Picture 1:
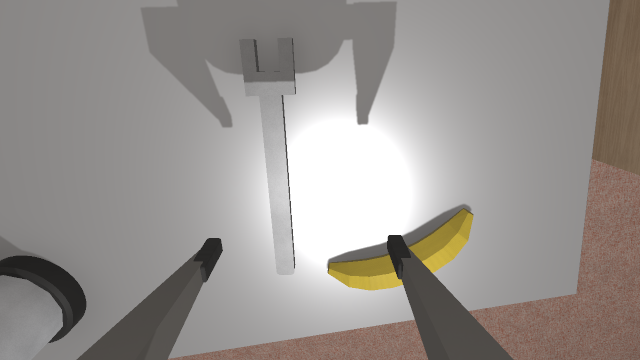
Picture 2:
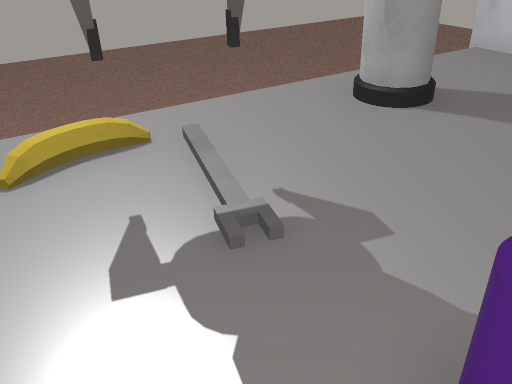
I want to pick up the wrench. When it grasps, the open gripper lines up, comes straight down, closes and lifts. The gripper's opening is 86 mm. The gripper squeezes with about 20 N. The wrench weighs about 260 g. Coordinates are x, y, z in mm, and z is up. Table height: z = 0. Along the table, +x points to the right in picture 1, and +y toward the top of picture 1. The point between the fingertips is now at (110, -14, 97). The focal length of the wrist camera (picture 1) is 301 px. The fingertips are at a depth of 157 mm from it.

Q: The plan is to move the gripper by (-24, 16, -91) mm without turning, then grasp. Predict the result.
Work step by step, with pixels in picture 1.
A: Open fingertips: (224, 162) and (333, 160)
Their height above the table: 6 mm
Way in: clear.
The fingers overlap it by 4 mm from their tips.
Width at the pads: 15 mm
Once gripped, the pads press on it head-on.
Weight: about 260 g
Center of mass: (276, 161), 0 mm horizontally from the middle of where it's gripped
The pads can hold that.
Answer: It's held firmly, and lifts cleanly.

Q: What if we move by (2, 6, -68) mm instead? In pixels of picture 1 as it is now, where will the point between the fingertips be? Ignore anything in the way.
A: (311, 184)

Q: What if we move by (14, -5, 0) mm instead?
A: (330, 250)
